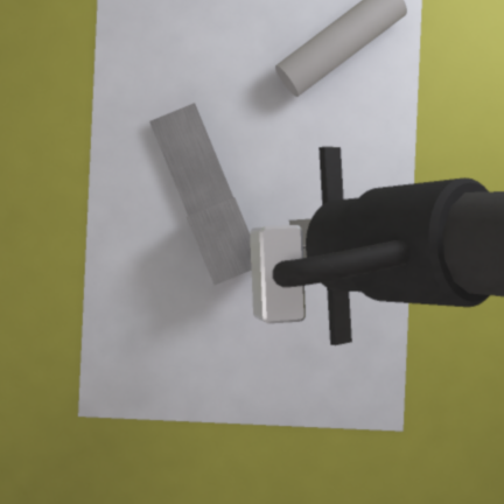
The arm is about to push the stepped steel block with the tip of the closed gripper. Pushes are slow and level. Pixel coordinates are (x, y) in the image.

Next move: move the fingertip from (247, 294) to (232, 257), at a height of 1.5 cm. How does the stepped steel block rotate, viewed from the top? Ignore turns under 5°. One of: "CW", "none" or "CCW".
none
